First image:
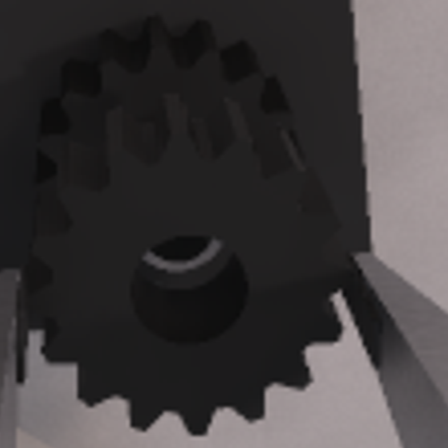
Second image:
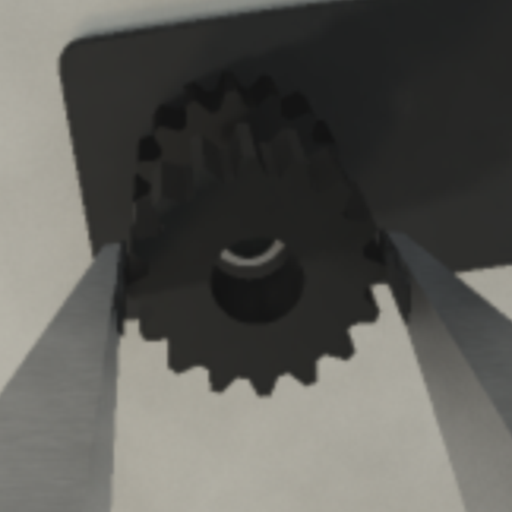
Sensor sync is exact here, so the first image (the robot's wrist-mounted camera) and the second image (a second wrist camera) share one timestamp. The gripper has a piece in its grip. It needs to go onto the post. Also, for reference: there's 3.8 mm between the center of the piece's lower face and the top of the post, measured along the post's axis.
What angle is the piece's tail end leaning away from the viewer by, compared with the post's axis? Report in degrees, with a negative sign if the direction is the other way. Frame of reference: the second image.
1.9
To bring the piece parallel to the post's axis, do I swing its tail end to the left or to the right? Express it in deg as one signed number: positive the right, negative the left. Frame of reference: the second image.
0.5
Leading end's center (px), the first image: (179, 239)
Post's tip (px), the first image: (178, 229)
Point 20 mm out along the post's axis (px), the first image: (187, 288)
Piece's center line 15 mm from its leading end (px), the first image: (187, 280)
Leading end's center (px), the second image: (250, 238)
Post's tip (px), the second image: (248, 231)
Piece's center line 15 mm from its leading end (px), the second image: (256, 273)
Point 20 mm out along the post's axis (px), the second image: (256, 272)
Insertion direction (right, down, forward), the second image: [-0.01, -0.36, 0.93]
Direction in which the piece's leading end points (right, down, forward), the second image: [0.00, -0.39, 0.92]
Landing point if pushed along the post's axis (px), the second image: (248, 231)
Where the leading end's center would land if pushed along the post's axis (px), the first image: (178, 229)
